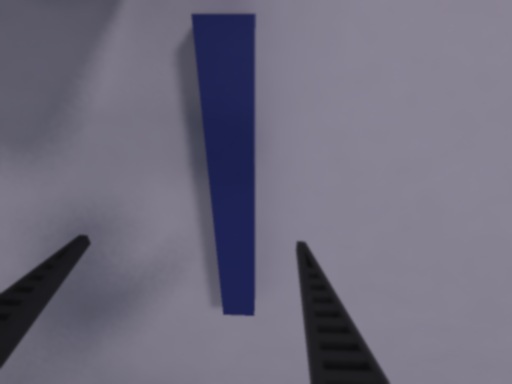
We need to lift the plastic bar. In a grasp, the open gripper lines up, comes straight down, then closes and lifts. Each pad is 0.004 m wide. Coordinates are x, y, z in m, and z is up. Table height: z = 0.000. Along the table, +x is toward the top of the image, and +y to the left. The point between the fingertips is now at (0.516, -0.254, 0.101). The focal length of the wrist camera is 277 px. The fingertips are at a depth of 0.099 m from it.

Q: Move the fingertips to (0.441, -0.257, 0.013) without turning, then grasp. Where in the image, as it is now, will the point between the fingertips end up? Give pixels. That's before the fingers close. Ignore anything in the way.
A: (234, 234)

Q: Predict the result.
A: It's held firmly, and lifts cleanly.

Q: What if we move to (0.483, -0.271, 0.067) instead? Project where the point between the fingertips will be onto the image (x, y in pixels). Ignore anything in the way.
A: (247, 243)

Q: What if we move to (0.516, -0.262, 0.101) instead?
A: (213, 242)
